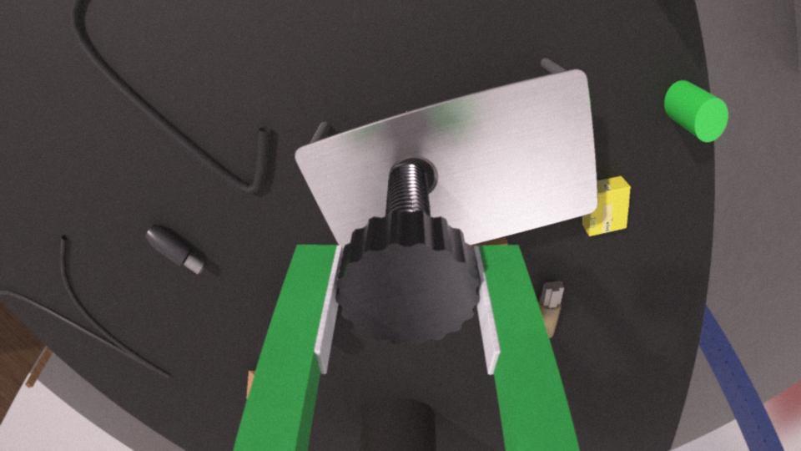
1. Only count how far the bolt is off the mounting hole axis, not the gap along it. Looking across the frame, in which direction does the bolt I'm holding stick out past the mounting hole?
To the left.
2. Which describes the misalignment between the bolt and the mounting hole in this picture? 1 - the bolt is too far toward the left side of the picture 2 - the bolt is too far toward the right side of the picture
1
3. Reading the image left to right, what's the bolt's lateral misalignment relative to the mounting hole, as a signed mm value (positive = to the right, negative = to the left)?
-2.3 mm
